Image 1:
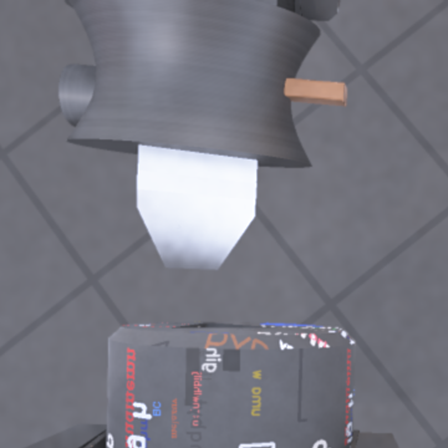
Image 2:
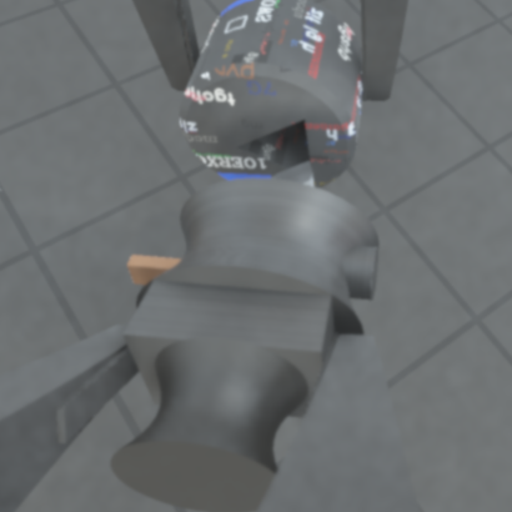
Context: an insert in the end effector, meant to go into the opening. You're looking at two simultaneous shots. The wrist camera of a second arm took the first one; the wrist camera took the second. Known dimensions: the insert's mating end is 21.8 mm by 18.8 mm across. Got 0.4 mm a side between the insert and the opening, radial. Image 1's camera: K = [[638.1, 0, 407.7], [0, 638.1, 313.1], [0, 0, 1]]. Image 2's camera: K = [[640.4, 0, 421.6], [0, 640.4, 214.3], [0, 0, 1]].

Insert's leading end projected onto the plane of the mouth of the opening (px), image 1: (187, 325)
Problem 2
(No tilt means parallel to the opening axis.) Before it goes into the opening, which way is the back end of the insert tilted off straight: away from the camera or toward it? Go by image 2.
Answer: The back end is tilted 5° toward the camera.
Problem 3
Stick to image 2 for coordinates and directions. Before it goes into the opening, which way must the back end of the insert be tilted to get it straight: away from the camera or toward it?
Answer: The back end must be tilted 5° away from the camera.
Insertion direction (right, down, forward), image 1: [-0.03, 1.00, 0.03]
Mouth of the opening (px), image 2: (284, 149)
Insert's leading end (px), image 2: (300, 174)
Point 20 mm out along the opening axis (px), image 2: (271, 204)
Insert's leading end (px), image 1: (189, 267)
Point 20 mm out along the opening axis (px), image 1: (224, 229)
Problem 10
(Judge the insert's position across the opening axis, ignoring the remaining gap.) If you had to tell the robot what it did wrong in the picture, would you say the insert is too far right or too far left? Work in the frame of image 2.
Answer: I'd say it's too far right.
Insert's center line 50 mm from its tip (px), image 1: (199, 7)
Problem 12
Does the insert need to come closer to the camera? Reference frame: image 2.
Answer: No.
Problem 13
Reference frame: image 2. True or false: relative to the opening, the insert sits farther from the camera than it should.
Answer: False
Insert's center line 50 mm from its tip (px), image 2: (247, 332)
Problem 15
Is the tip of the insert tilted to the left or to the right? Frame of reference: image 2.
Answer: The tip is tilted to the right.
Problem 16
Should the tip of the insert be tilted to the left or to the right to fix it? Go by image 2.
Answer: The tip should be tilted to the left.
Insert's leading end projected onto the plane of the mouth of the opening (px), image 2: (306, 143)
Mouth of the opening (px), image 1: (222, 326)
